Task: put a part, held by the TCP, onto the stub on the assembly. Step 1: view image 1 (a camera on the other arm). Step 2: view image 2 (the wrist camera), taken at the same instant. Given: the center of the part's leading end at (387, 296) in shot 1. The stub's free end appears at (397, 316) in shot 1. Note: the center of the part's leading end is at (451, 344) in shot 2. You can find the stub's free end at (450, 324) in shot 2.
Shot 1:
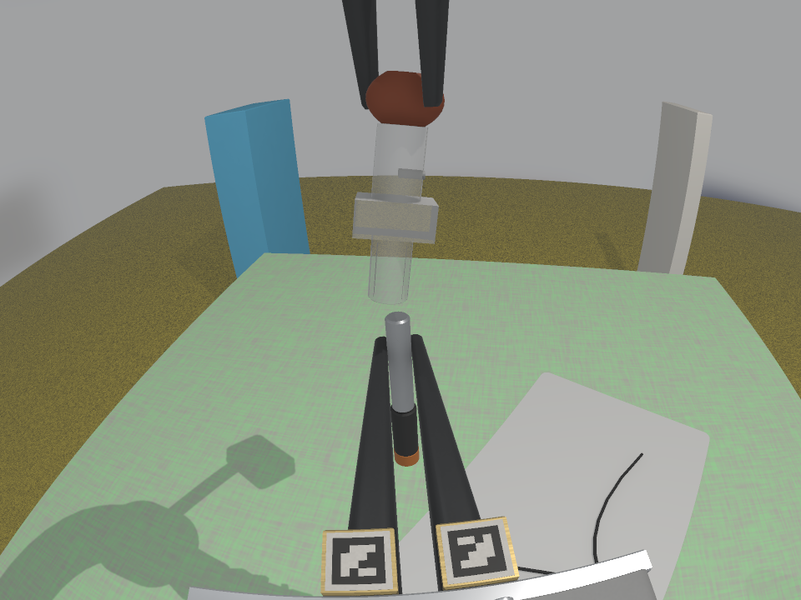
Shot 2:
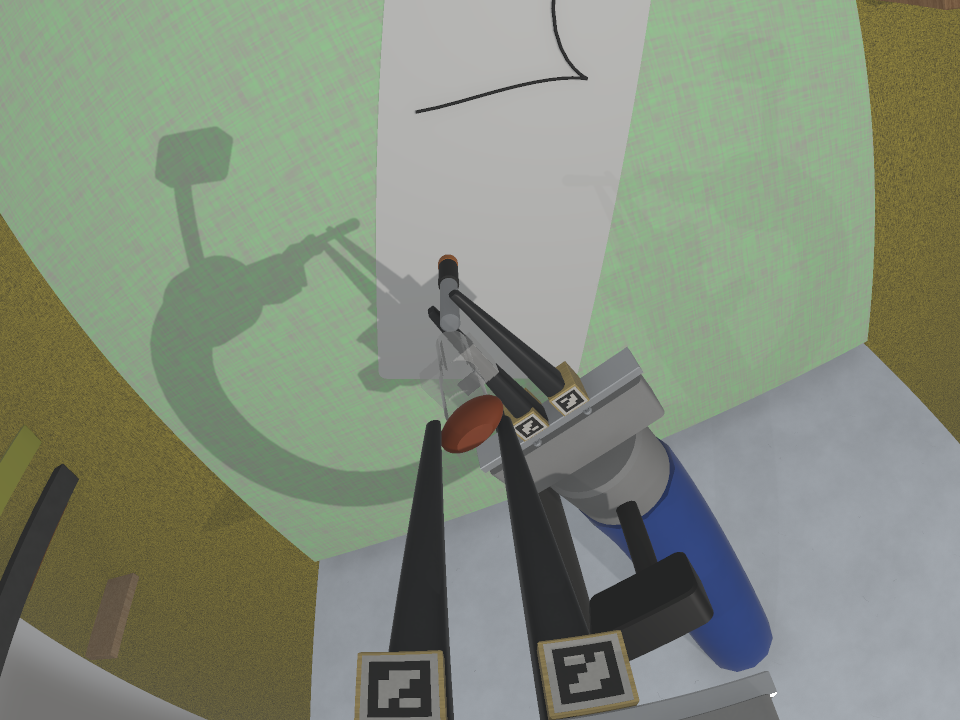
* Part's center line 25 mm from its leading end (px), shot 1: (393, 224)
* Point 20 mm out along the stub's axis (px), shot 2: (451, 347)
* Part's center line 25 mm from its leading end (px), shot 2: (457, 369)
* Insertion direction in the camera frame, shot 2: [-0.09, -0.52, 0.85]
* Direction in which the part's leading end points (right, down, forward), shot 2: [-0.17, -0.40, 0.90]
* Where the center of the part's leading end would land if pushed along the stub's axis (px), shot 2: (450, 333)
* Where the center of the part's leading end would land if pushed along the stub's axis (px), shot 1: (389, 322)

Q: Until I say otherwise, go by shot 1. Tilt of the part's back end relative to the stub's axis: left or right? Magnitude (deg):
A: 8° right

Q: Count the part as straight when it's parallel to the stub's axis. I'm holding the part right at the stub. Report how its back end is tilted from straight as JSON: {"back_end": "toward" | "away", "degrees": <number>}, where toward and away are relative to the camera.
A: {"back_end": "away", "degrees": 3}

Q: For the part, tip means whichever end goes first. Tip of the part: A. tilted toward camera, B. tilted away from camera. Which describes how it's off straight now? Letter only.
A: A

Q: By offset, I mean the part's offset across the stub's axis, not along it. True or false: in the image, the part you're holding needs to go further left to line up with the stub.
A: False

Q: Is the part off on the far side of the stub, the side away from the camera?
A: No

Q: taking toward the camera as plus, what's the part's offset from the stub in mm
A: +3.8 mm

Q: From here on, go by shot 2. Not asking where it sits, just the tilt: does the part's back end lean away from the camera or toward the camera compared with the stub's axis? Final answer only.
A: Toward

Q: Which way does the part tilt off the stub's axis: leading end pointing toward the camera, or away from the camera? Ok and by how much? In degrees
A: 7° away
